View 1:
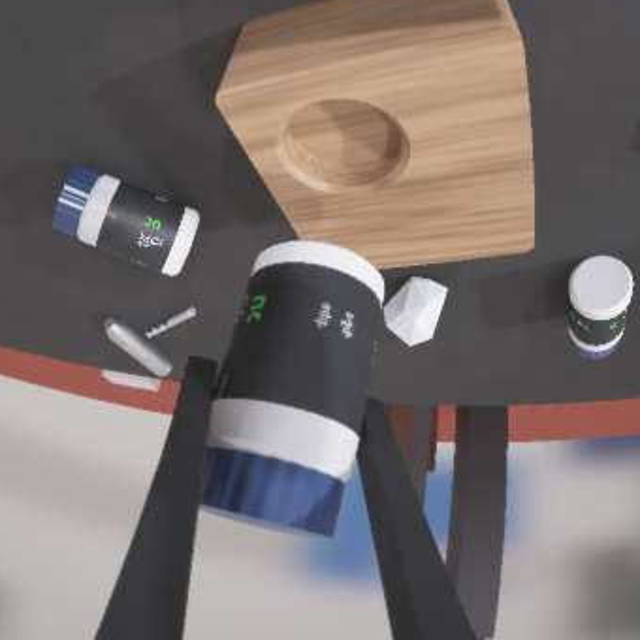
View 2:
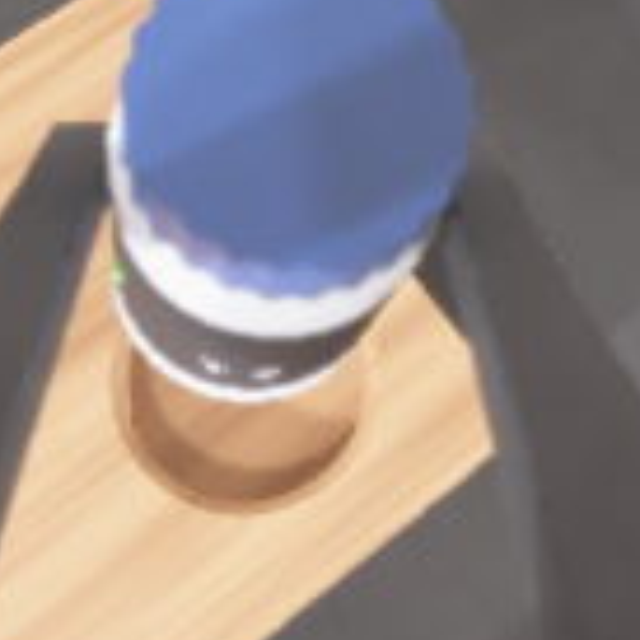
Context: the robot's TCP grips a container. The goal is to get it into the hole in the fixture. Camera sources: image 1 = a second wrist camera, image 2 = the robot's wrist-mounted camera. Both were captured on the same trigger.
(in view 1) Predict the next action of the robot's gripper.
Tilt the container's back end 4 degrees right, pivoting on its leading end. Shift the container 2 mm right and 6 mm to the near side. Then guide it straight in.
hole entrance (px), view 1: [342, 151]
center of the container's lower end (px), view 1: [320, 275]
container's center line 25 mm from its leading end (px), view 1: [298, 364]
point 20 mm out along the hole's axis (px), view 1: [336, 204]
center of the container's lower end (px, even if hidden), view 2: [248, 267]
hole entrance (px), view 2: [246, 375]
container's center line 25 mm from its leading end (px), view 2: [264, 213]
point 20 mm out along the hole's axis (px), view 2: [245, 348]
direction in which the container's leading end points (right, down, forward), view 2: [-0.16, 0.35, 0.92]
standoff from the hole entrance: 38 mm
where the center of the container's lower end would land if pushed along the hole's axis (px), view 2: [249, 331]
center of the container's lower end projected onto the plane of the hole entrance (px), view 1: [334, 164]
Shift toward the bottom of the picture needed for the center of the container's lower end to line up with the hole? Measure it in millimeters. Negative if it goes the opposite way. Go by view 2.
7
